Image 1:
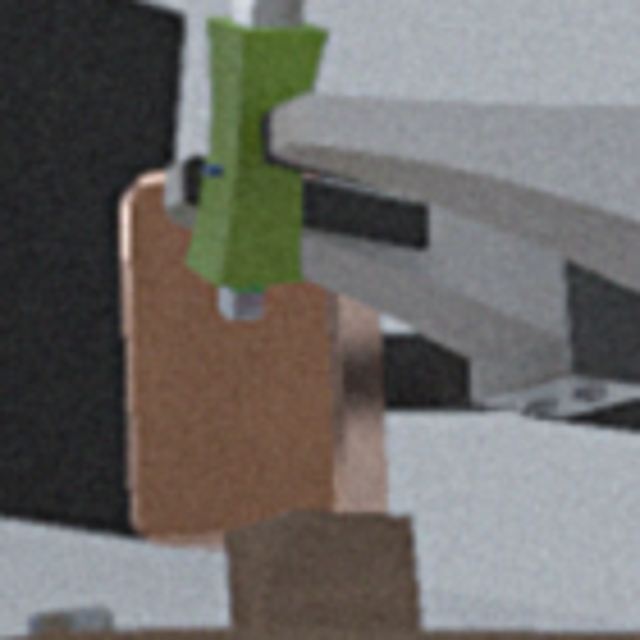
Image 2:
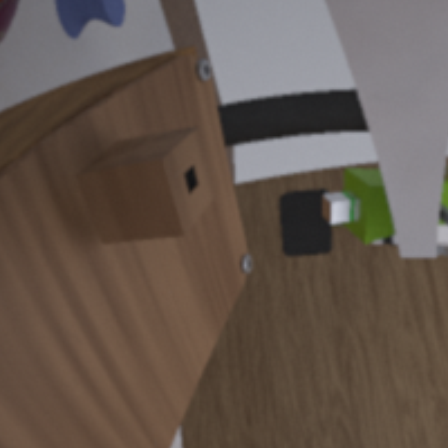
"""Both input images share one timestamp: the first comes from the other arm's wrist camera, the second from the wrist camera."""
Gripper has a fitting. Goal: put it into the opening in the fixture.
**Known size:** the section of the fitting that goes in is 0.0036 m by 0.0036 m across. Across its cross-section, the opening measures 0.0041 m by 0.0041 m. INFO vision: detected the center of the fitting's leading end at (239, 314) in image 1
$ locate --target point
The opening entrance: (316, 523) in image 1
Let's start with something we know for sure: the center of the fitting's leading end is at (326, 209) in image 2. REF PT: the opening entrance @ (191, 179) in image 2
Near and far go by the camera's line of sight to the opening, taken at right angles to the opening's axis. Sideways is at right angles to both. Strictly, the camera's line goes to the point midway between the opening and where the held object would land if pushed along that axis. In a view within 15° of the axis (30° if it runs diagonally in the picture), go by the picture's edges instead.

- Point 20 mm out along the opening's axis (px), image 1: (302, 340)
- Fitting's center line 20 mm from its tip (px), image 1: (256, 133)
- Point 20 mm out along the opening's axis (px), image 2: (305, 170)
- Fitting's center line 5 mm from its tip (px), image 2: (356, 205)
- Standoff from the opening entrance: 24.0 mm
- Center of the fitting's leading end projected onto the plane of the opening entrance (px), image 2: (186, 216)
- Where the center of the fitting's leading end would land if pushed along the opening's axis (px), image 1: (255, 530)
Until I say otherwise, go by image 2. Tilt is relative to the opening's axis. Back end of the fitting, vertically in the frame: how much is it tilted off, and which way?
6.1°, up
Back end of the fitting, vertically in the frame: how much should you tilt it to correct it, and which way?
6.1°, down
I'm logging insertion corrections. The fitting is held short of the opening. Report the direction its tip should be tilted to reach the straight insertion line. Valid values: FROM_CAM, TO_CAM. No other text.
FROM_CAM
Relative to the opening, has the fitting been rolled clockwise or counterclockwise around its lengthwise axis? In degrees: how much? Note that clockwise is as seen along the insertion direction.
Can't tell exactly from this view: somewhere between 22.0 degrees clockwise and 24.0 degrees counterclockwise. A closer look or another angle would help.
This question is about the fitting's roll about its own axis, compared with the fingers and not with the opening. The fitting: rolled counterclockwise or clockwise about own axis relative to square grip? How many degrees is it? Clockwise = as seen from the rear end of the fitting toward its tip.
Unclear from this view: probably between 34.0 degrees clockwise and 12.0 degrees counterclockwise. A closer look or another angle would help.
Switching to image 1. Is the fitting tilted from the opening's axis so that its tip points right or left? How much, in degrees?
9.4 degrees left
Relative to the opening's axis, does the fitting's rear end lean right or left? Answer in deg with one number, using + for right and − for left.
9.4
